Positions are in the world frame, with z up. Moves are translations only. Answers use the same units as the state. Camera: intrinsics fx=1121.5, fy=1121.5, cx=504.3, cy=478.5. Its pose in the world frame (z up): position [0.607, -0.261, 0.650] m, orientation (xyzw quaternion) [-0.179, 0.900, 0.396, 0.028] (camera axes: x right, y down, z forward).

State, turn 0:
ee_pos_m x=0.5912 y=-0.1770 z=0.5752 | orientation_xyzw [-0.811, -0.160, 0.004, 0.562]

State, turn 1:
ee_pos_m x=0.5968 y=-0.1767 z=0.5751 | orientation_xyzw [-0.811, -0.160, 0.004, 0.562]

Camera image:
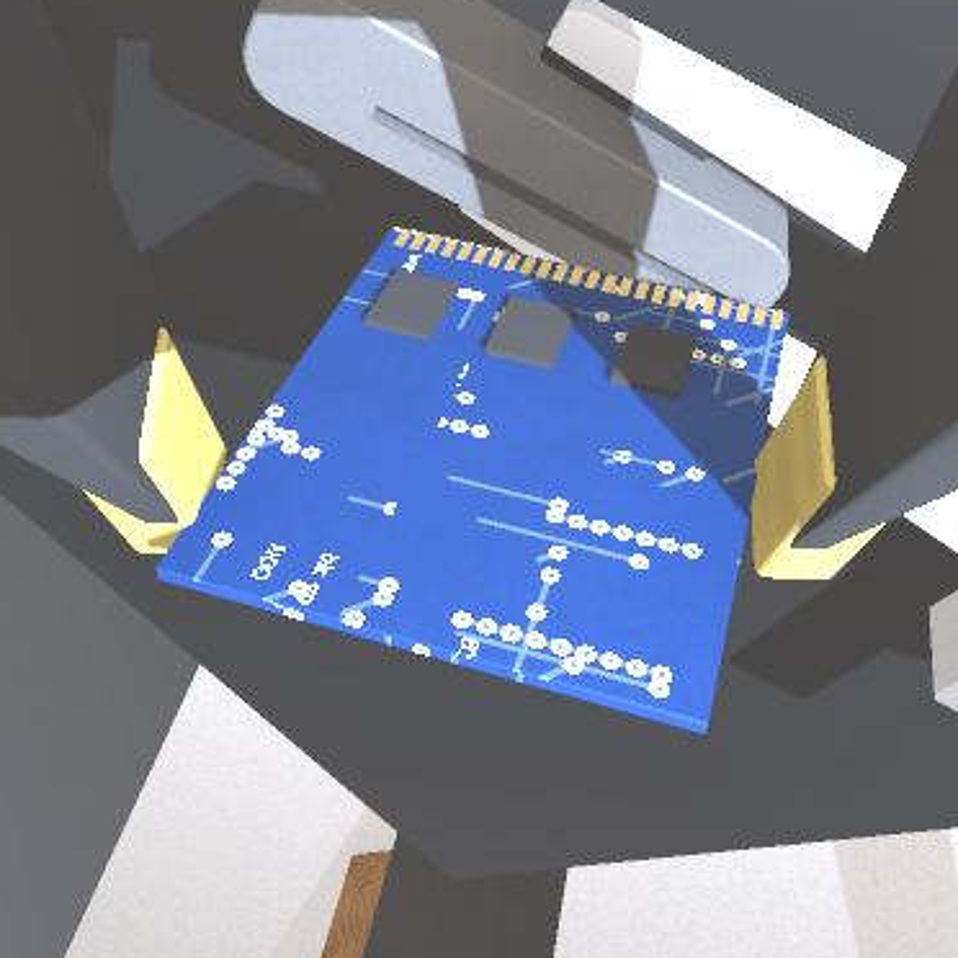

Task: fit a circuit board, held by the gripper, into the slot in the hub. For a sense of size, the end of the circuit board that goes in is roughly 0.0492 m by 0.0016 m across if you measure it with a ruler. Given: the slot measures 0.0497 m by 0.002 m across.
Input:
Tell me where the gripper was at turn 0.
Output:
x=0.5912 y=-0.1770 z=0.5752
